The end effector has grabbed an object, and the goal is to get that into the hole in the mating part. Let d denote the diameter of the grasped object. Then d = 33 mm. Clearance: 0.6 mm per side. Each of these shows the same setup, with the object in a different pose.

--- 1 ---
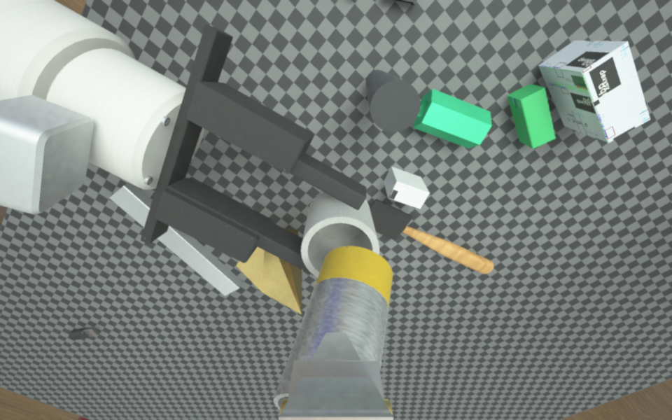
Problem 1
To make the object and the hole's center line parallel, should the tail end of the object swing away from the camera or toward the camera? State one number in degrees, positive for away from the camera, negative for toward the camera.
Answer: -15
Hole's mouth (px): [340, 252]
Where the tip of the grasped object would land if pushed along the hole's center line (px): [355, 251]

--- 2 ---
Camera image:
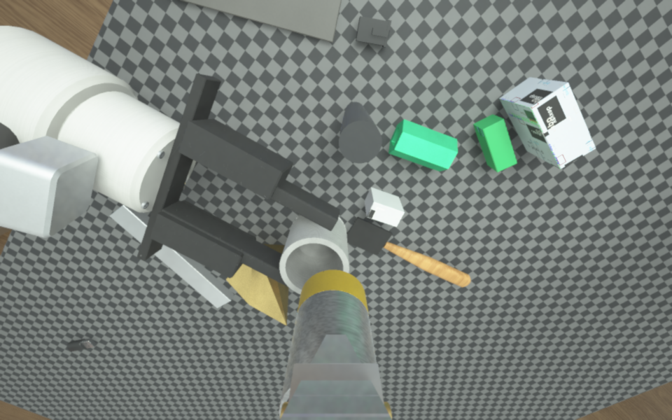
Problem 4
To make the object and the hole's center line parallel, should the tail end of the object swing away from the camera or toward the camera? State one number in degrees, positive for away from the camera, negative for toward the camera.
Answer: 3
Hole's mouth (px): [314, 268]
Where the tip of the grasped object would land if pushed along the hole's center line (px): [333, 269]

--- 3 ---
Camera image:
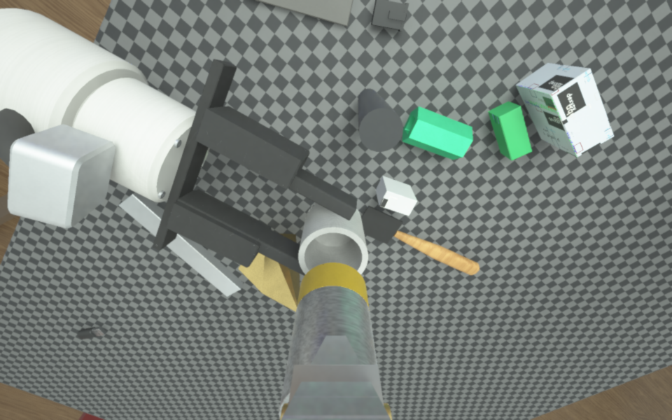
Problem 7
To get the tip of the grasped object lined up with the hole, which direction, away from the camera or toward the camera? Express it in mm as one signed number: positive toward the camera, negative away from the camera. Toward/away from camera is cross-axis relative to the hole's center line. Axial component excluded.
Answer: 0.0
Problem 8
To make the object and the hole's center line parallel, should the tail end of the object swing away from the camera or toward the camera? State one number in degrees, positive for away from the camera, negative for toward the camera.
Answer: 0
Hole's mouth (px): [333, 258]
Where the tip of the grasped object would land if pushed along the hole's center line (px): [333, 258]

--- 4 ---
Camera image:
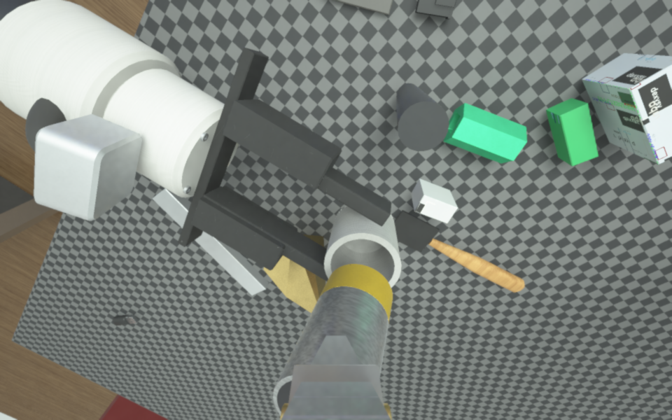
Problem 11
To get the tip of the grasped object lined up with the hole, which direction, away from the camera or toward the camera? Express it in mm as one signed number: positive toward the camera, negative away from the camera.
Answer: 4.8
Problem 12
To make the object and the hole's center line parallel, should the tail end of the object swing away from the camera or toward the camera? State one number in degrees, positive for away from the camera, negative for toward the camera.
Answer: 0
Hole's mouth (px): [362, 267]
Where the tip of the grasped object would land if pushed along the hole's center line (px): [360, 274]

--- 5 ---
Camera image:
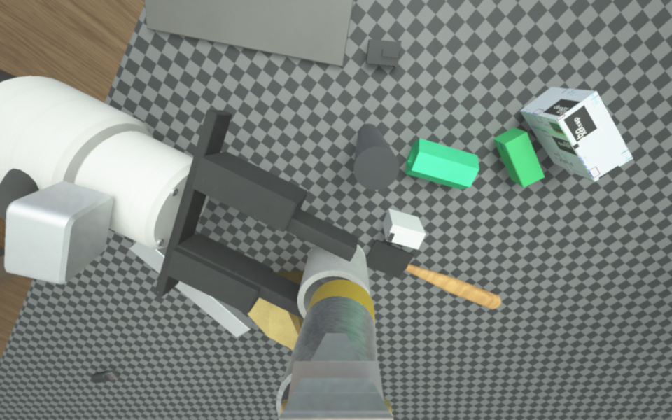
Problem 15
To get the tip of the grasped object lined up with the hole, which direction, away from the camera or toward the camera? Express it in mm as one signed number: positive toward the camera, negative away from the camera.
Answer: -5.0
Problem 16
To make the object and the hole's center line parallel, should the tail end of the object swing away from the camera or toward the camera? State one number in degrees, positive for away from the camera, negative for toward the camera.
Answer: 8
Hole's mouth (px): [334, 302]
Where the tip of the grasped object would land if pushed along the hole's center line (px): [342, 295]
